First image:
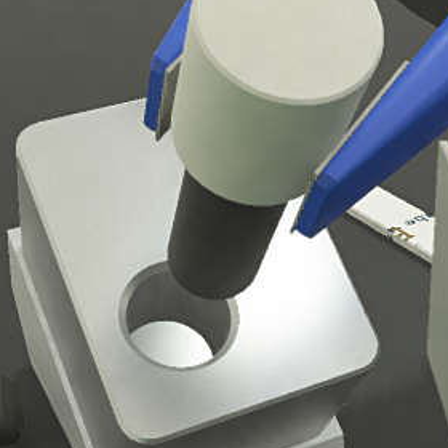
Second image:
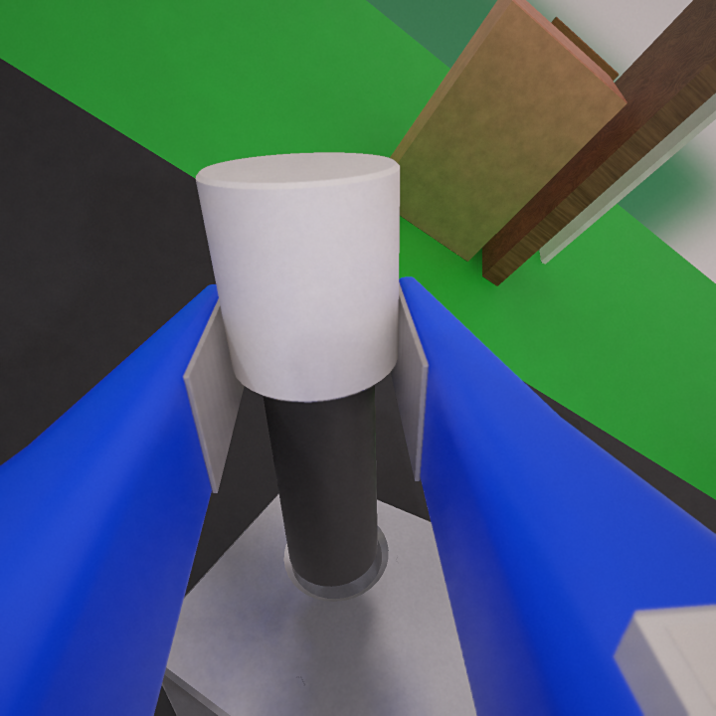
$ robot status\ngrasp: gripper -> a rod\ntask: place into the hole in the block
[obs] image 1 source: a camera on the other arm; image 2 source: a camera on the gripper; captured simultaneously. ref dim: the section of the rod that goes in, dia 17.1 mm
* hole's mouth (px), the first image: [179, 314]
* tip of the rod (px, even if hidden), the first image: [212, 261]
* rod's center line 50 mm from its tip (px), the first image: [260, 111]
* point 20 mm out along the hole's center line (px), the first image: [192, 268]
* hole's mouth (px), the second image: [336, 551]
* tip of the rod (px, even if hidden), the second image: [333, 552]
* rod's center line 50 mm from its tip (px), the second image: [313, 320]
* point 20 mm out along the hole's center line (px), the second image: [332, 486]
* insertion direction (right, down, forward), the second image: [0.02, 0.86, 0.52]
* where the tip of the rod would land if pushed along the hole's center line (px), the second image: [336, 584]
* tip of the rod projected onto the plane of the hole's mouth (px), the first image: [205, 285]
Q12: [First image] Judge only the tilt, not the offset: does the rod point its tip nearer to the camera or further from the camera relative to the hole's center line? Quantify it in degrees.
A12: further, 1°
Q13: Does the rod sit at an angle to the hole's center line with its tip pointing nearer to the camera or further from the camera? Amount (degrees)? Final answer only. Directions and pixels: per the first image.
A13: further, 1°
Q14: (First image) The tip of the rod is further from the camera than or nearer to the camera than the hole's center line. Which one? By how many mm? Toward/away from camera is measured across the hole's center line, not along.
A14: further, 7.3 mm
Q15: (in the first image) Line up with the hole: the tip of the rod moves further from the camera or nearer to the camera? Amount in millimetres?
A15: nearer, 7.3 mm
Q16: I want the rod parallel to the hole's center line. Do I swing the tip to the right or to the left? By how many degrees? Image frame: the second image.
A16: left, 1°
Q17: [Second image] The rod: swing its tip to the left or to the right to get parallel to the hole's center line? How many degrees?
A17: left, 1°
